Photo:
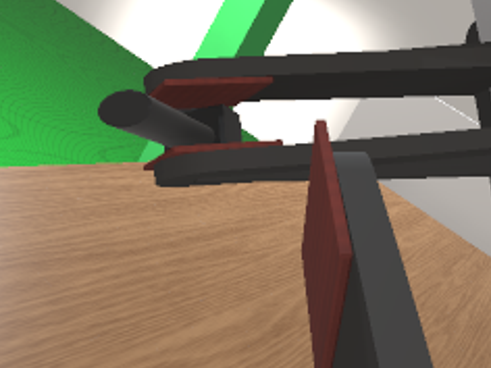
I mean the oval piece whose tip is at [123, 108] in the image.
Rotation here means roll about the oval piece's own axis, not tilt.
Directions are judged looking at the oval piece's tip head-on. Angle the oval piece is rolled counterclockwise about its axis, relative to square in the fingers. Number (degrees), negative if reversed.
-4
